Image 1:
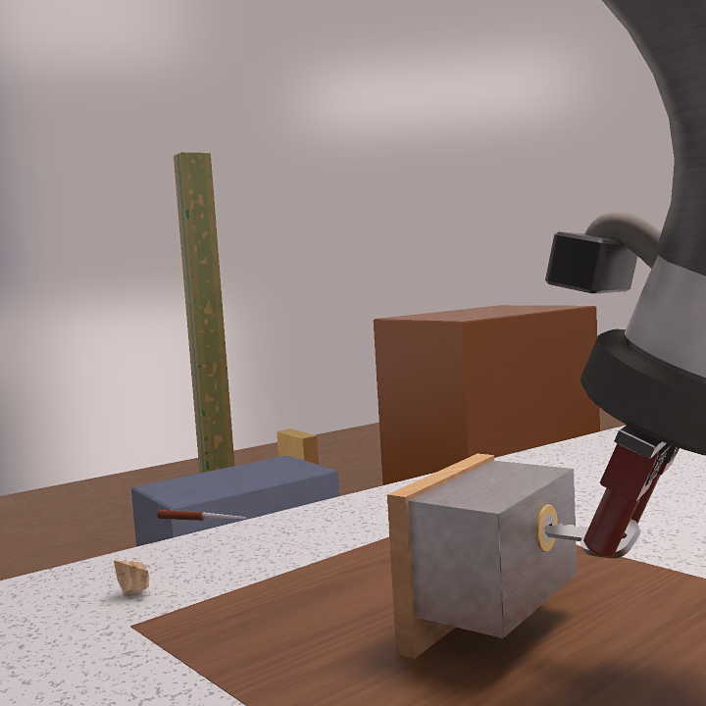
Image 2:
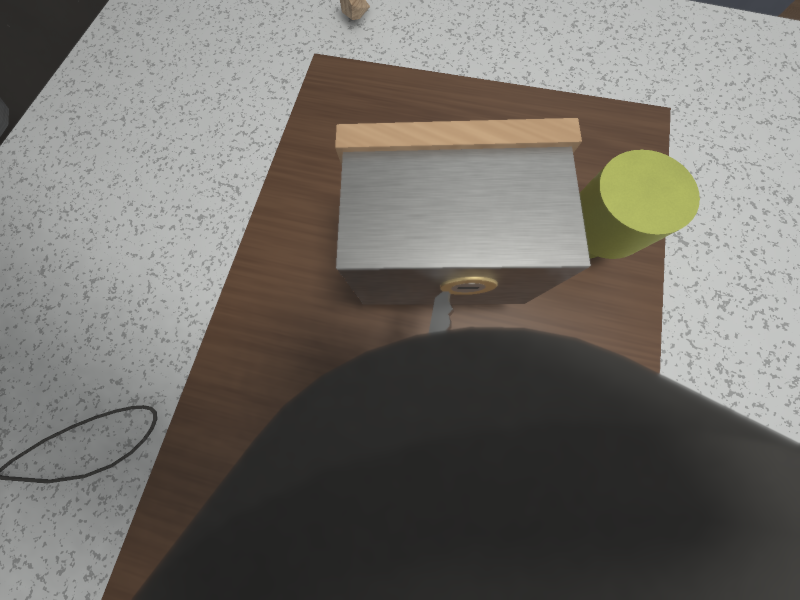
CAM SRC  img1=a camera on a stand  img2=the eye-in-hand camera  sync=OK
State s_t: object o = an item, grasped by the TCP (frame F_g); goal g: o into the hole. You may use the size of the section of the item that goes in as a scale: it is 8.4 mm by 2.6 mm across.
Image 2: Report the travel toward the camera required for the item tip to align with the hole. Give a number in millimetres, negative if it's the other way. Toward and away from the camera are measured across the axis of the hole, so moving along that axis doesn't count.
-4.7
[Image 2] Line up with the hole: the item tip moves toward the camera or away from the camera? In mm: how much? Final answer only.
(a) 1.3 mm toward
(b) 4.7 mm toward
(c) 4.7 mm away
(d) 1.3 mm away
c
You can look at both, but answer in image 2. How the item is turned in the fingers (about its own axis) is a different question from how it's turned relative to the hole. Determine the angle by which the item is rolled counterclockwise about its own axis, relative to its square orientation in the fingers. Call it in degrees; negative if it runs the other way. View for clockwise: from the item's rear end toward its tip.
23
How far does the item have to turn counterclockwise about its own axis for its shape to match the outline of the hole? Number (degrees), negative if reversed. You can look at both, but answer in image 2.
-24
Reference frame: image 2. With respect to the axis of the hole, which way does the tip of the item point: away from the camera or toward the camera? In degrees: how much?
7° away
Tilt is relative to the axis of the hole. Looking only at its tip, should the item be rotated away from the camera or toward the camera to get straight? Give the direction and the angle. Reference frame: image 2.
Toward the camera, 7°
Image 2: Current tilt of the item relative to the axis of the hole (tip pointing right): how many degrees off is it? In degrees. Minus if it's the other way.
11
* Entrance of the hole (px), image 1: (548, 528)
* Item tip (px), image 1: (545, 528)
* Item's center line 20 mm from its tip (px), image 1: (580, 533)
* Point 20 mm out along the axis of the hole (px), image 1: (586, 534)
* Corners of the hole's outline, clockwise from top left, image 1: (544, 527), (552, 522), (552, 528), (545, 534)
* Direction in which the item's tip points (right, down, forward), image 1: [-0.65, 0.05, 0.75]
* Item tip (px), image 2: (446, 292)
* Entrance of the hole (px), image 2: (468, 287)
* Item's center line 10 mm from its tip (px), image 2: (442, 315)
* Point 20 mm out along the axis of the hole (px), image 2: (470, 334)
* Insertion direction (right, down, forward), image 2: [0.00, -0.97, 0.23]
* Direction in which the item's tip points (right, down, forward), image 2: [0.21, -0.93, 0.31]
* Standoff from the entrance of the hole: 2.9 mm
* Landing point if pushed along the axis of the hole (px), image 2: (446, 286)
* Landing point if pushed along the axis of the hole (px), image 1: (540, 527)
